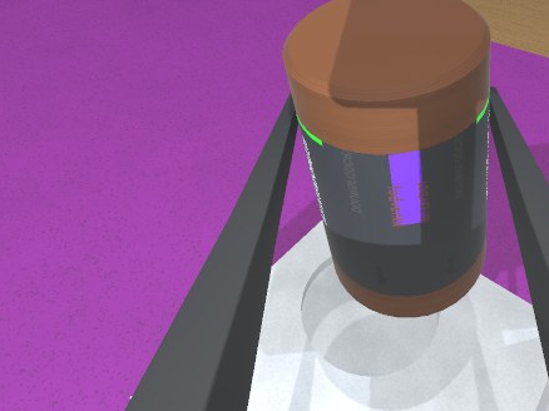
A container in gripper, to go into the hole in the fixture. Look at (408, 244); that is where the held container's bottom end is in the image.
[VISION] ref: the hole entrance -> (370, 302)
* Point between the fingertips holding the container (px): (392, 94)
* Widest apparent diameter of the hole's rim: 138 px
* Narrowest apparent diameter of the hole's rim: 130 px
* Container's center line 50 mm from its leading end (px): (397, 146)
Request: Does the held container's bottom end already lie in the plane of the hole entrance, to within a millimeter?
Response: No
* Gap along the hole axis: 43.9 mm
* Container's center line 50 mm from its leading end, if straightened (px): (421, 139)
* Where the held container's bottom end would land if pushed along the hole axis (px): (399, 316)
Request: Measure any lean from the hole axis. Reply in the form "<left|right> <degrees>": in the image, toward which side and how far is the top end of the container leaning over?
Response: left 8
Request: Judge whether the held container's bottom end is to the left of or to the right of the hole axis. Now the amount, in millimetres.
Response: Right, 12.8 mm
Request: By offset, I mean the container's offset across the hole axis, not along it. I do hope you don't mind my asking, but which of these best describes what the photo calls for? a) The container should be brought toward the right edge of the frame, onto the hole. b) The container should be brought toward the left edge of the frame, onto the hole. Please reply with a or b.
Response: b
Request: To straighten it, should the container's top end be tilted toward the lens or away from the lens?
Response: Away from the lens, 5 degrees.
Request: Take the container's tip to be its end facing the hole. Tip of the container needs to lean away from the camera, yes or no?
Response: No
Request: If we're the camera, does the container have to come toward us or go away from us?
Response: away from us
